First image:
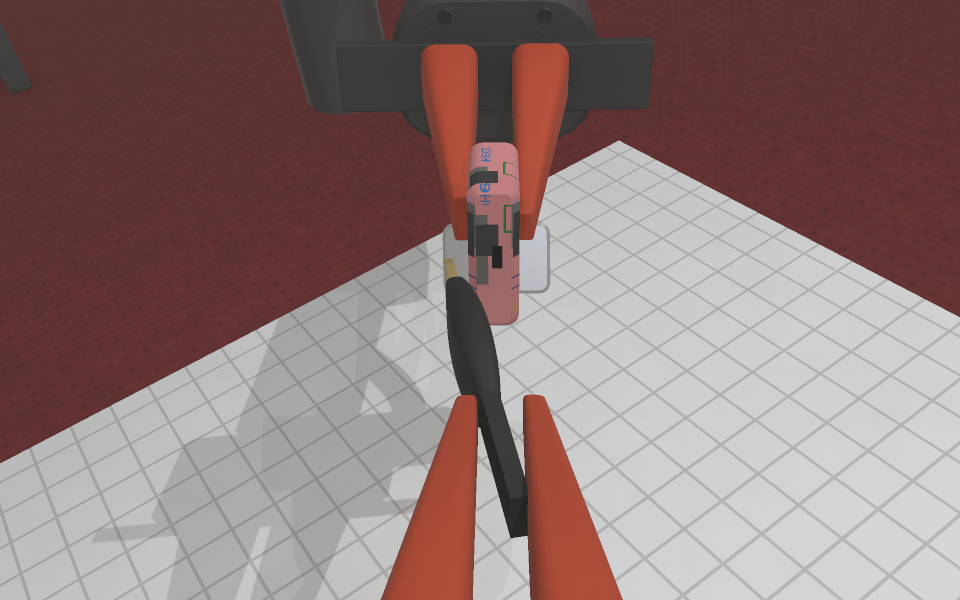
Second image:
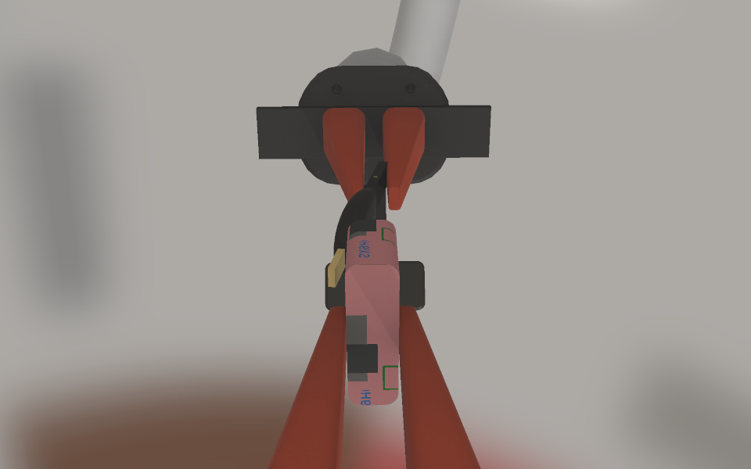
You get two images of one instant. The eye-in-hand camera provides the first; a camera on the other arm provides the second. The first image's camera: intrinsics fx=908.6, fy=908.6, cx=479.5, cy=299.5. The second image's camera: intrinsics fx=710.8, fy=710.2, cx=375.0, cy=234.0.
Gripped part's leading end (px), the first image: (448, 268)
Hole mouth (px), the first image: (497, 257)
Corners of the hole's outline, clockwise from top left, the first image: (492, 246), (501, 246), (501, 268), (492, 268)
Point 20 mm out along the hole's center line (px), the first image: (497, 305)
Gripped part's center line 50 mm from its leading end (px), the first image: (487, 402)
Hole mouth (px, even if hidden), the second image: (375, 287)
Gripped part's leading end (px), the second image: (331, 278)
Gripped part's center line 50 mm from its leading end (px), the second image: (368, 204)
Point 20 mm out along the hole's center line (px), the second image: (374, 251)
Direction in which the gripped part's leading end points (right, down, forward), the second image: [-0.18, 0.41, -0.89]
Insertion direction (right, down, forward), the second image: [0.01, 0.43, -0.90]
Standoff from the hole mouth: 0.3 mm
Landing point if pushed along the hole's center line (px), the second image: (331, 279)
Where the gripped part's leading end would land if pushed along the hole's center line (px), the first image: (448, 267)
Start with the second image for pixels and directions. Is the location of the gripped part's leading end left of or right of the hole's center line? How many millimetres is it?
Left, 11.2 mm
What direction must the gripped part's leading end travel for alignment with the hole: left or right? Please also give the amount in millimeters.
Right, 11.2 mm
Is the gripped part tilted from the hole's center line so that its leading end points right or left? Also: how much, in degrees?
Left, 11°
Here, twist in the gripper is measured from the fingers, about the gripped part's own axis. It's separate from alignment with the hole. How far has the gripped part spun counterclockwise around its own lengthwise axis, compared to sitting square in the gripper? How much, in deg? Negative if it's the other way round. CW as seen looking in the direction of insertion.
0
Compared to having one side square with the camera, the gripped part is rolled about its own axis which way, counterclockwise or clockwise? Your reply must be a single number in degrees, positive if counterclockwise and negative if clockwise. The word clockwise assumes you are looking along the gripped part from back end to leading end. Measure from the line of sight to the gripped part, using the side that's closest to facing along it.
-25
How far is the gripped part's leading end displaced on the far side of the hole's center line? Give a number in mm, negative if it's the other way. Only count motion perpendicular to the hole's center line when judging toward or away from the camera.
-2.0
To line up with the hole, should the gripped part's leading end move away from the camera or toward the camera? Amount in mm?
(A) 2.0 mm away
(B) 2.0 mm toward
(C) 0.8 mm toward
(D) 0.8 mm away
A
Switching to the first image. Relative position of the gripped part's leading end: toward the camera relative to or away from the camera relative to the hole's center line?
Away
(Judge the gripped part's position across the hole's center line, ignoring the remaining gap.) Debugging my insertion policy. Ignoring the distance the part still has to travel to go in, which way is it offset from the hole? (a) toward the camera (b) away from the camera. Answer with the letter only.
b
